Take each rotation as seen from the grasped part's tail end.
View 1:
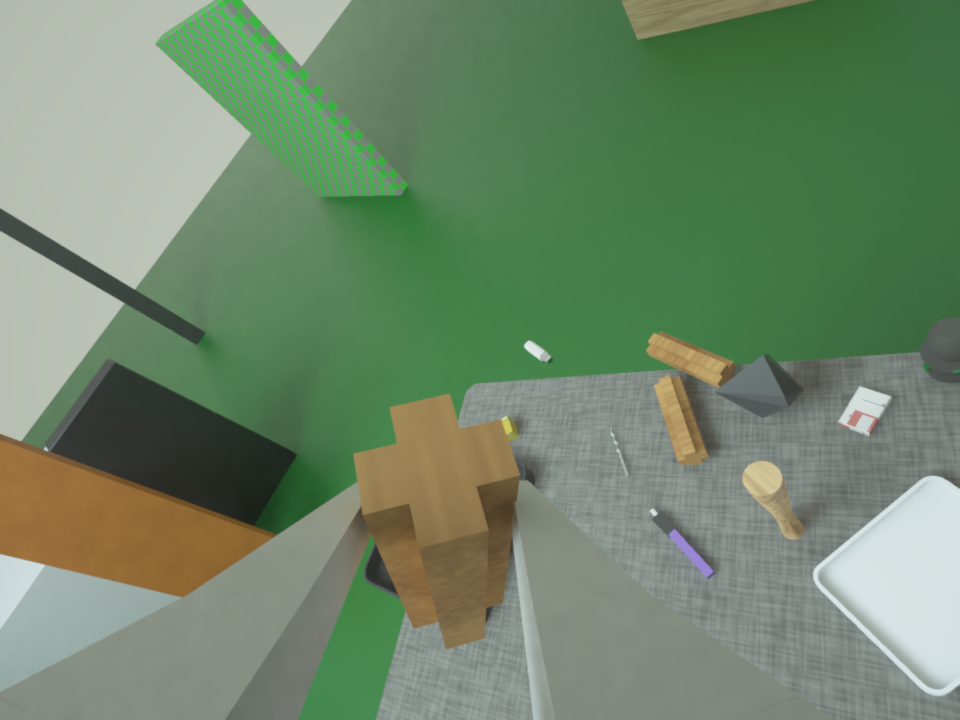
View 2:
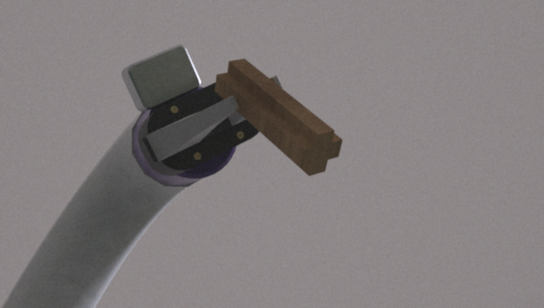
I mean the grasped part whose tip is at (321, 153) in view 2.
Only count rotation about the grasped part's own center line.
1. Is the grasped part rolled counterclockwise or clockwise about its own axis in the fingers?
counterclockwise
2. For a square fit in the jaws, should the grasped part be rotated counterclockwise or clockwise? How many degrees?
clockwise, 15 deg
